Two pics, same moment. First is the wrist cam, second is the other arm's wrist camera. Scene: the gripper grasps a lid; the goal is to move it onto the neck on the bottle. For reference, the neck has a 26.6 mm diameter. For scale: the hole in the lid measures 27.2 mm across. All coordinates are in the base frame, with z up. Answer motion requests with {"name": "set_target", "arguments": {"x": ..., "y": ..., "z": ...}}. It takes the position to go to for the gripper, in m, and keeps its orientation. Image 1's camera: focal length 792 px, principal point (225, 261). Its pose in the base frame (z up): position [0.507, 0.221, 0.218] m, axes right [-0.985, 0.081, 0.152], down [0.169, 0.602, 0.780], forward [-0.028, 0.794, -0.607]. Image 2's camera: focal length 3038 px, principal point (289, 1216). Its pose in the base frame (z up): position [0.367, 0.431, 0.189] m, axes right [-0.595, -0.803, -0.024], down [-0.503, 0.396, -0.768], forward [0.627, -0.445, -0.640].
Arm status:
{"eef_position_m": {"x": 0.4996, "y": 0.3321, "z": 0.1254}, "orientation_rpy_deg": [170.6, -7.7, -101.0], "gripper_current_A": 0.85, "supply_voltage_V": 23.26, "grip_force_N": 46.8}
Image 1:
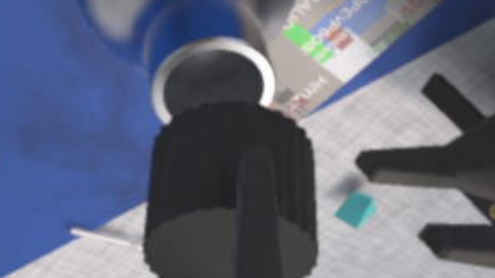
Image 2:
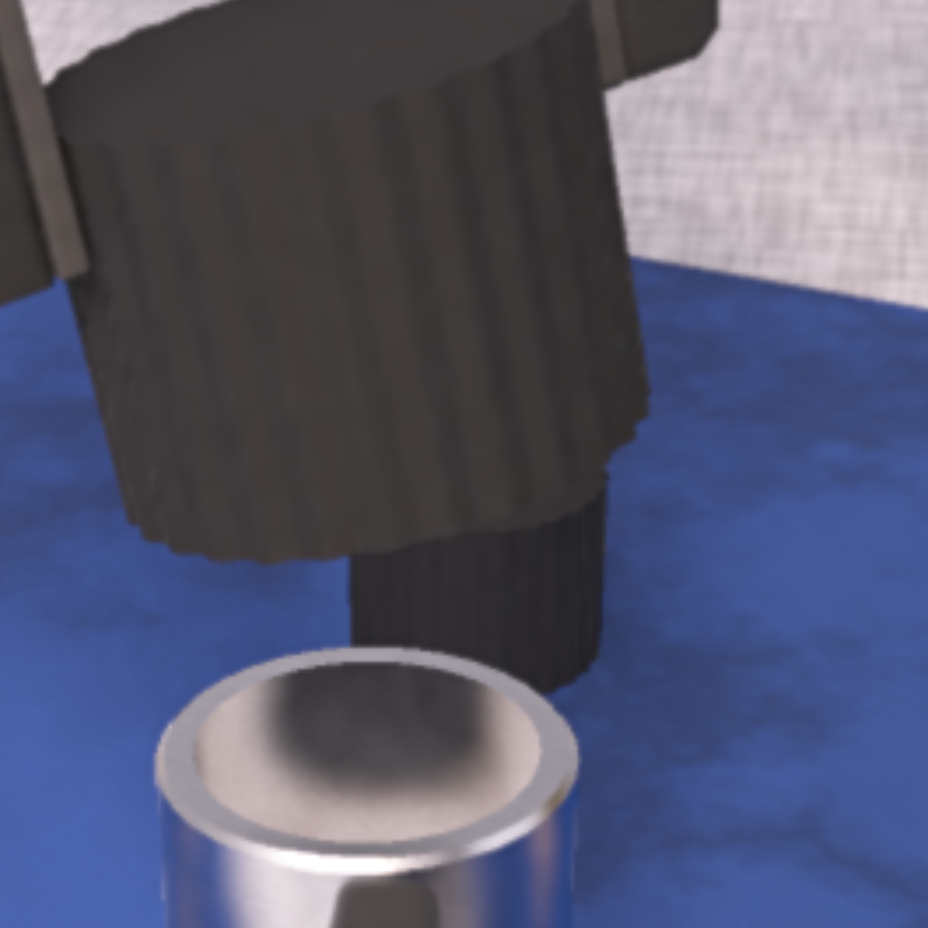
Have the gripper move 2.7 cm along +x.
{"name": "set_target", "arguments": {"x": 0.5266, "y": 0.3321, "z": 0.1254}}
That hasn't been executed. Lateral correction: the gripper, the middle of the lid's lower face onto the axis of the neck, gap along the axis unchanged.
{"name": "set_target", "arguments": {"x": 0.5004, "y": 0.3330, "z": 0.1254}}
